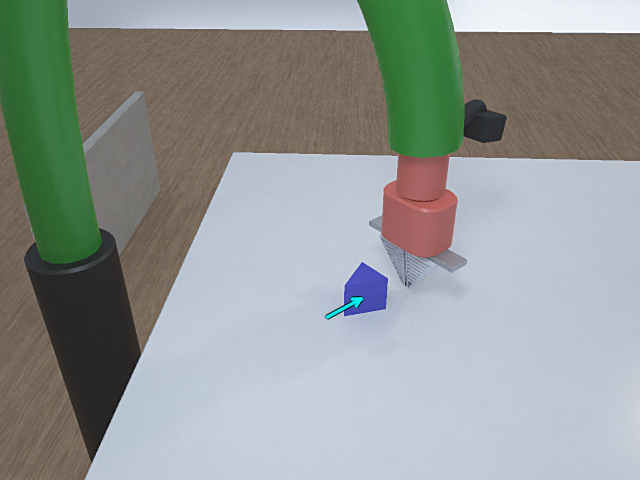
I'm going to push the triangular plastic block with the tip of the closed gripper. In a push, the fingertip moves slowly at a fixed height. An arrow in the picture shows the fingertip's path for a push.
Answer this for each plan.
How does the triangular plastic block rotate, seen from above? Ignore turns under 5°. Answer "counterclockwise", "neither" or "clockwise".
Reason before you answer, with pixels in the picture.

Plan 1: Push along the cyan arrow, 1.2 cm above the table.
Center of mass: (364, 290)
Path: (327, 317) to (361, 298)
Looking along the push, its line passes 0.2 cm right of the center of mass.
That leaves almost no lever to turn it.
Answer: neither
